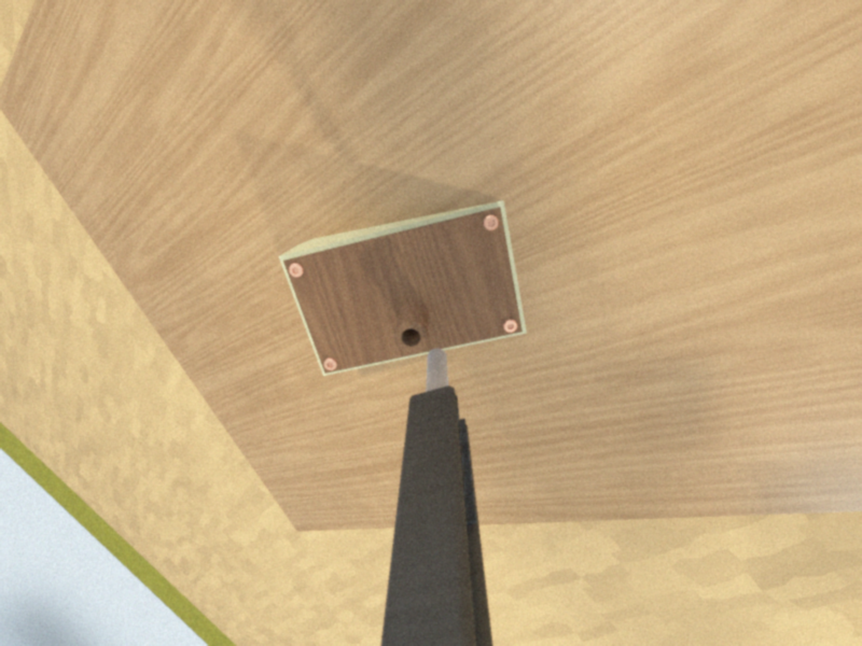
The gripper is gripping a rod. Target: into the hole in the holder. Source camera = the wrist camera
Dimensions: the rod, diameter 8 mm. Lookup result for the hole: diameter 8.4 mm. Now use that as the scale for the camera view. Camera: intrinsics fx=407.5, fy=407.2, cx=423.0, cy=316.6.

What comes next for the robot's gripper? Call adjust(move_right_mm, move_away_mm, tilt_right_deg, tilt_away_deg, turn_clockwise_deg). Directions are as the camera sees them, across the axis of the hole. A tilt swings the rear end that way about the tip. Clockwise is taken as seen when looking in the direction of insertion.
adjust(-11.6, -4.3, 0, 0, 0)
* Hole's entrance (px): (410, 337)
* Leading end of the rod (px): (437, 357)
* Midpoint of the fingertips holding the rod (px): (438, 413)
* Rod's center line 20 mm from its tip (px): (437, 381)
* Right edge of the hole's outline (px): (420, 338)
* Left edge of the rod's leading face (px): (427, 356)
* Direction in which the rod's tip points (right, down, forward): [0.03, -0.35, 0.93]
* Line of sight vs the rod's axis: 26°
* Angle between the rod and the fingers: 0°
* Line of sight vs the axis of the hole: 24°
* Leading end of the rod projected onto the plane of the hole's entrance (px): (437, 348)
